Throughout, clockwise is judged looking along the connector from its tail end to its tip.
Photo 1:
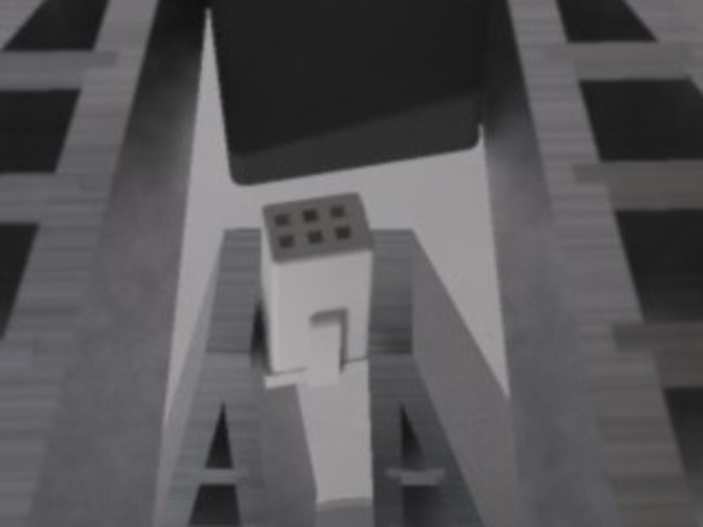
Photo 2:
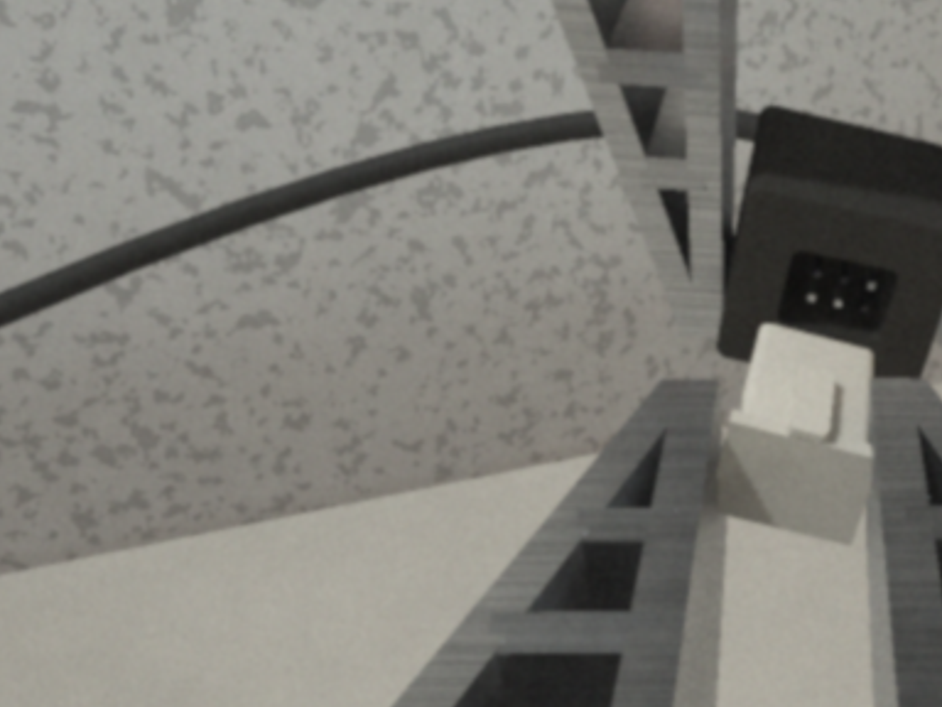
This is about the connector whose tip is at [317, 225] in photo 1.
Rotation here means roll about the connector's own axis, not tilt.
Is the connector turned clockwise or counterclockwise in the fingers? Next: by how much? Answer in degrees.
15° clockwise
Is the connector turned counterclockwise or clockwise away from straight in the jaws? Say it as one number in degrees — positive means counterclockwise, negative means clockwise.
-15
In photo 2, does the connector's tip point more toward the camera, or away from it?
away
